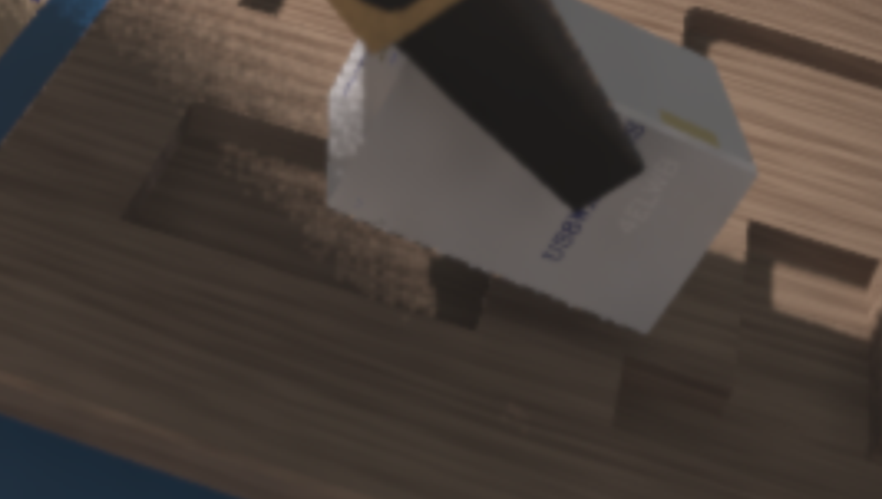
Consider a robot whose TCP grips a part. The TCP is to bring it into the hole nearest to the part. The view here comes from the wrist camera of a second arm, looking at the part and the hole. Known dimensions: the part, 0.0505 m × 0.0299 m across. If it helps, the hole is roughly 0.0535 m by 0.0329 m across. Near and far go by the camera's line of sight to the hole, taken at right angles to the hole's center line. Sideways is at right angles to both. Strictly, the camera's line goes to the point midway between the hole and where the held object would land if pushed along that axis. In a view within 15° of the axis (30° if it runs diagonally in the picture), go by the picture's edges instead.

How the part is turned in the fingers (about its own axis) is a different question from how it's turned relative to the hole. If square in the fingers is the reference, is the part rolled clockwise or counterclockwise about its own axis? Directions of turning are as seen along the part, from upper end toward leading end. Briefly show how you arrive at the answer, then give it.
Across its leading end, its midline runs from (331, 153) to (625, 273)
Square in the fingers, that would run from (332, 165) to (621, 260)
So it's rolled about 7° clockwise
So: Clockwise
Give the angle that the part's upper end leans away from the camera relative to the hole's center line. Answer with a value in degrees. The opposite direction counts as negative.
8
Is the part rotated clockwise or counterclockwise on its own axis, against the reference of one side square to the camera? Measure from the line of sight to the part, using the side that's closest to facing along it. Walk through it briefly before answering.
Across its leading end, its midline runs from (331, 153) to (625, 273)
Square to the camera, that would run from (341, 125) to (624, 305)
So it's rolled about 21° counterclockwise
So: Counterclockwise
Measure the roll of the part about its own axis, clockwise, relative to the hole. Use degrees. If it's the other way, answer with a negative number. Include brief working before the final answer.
Across its leading end, its midline runs from (331, 153) to (625, 273)
Matched to the hole, that would run from (335, 135) to (626, 293)
So it's rolled about 12° counterclockwise
So: -12
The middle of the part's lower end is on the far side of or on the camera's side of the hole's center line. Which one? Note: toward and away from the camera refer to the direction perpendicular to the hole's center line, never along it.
Camera's side
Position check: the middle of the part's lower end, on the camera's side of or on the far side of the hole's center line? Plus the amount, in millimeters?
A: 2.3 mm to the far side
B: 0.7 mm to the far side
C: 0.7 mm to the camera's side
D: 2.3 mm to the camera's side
D
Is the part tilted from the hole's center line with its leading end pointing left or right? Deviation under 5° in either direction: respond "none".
Left
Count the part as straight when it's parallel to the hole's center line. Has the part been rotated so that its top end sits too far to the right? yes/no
yes
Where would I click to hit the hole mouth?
(325, 207)
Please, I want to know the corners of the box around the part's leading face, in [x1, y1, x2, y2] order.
[329, 102, 638, 332]
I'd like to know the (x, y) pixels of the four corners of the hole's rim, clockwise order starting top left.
(193, 99), (514, 195), (475, 331), (119, 219)
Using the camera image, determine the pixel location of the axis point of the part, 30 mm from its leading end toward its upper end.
(584, 47)
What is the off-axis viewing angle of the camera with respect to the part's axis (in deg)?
62°
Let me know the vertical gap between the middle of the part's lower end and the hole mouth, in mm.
7.8 mm
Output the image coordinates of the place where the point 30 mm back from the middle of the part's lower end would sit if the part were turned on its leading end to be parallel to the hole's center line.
(532, 41)
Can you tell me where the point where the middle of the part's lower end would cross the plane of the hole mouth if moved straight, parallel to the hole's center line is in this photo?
(470, 255)
